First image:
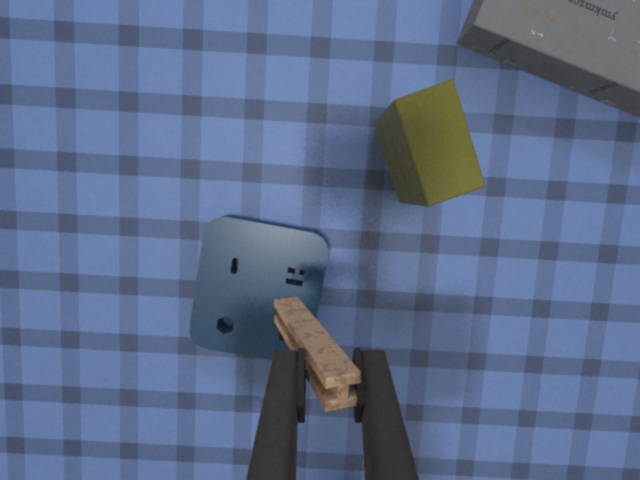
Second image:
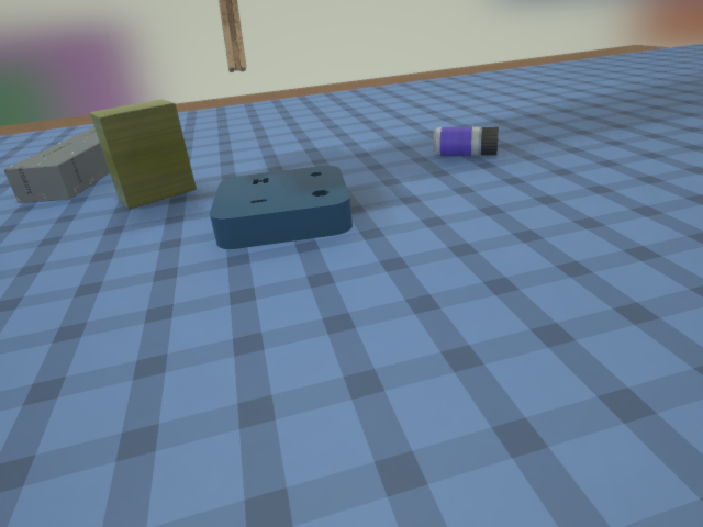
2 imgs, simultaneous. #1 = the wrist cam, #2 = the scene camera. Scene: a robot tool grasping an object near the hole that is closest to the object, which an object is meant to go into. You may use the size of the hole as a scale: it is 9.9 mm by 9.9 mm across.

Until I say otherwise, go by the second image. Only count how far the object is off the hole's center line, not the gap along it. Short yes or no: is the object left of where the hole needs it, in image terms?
Yes
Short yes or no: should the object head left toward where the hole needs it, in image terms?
No
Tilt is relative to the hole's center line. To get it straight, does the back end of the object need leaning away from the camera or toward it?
Toward the camera
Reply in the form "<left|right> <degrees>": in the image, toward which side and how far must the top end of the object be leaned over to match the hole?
left 2
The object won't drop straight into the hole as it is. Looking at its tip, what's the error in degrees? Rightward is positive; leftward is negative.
-2°
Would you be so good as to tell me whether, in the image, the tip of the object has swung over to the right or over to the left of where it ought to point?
It has swung 2° over to the left.
